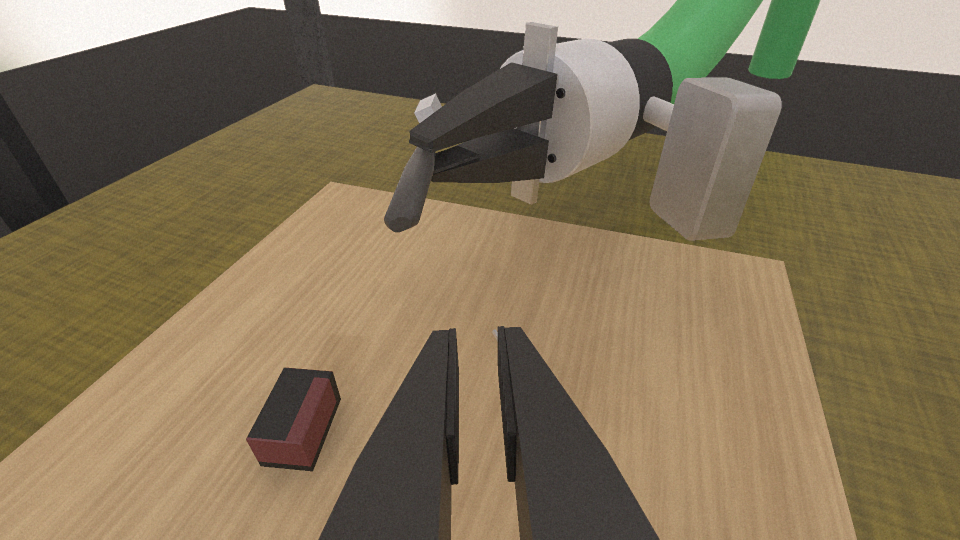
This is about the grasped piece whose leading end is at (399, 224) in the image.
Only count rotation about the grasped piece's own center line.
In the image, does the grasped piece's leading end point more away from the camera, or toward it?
toward

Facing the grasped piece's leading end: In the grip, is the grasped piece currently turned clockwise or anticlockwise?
anticlockwise
